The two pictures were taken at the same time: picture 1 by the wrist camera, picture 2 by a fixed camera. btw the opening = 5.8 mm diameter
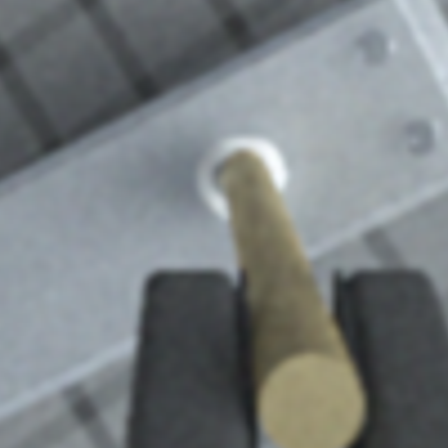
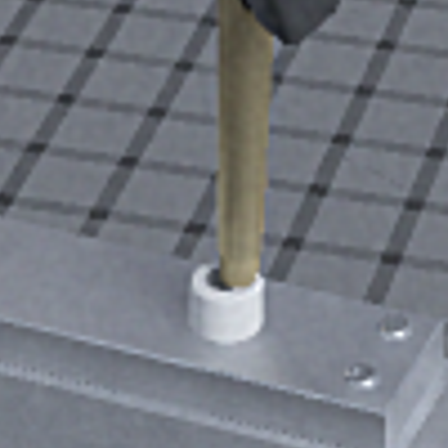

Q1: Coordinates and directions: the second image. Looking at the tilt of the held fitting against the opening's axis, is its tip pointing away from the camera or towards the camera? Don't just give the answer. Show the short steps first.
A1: Tip at (239, 274)
30 mm back along its center line: (242, 126)
If it were straight, that would be at (238, 85)
The difference has a component of 33.0 px towards the camera
At about 4.0 px/mm, that's 33.0 / 4.0 = 8.2 mm
Its rear end leans asin(8.2 / 30) = 16° that way, so its tip points away from the camera
Final answer: away
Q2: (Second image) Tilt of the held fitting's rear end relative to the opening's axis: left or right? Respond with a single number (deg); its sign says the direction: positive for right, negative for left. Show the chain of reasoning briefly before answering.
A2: Tip at (239, 274)
30 mm back along its center line: (242, 126)
If it were straight, that would be at (238, 85)
The difference has a component of 3.8 px right
At about 7.66 px/mm, that's 3.8 / 7.66 = 0.5 mm
Its rear end leans asin(0.5 / 30) = 1° that way, so its tip points left
Final answer: 1
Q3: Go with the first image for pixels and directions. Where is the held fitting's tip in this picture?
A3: (245, 168)
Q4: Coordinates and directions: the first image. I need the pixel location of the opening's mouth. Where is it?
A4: (235, 179)
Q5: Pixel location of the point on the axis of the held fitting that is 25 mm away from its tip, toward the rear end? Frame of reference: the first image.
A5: (260, 222)
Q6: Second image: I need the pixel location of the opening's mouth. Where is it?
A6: (225, 278)
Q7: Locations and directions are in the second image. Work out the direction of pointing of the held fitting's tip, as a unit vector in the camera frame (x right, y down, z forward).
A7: [-0.03, 0.70, 0.72]
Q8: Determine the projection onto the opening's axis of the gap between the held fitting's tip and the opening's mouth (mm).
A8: 0.8
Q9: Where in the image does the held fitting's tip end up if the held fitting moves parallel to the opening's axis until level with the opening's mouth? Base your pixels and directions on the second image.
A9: (239, 279)
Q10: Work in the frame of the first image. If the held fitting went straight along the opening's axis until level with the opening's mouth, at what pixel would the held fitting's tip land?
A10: (246, 168)
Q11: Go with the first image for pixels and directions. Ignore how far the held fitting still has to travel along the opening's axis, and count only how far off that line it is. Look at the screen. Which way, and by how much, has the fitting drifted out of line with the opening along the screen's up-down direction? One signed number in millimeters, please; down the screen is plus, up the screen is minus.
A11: -1.3 mm
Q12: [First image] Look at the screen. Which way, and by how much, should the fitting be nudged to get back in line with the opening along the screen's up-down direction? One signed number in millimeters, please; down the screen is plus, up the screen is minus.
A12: +1.3 mm
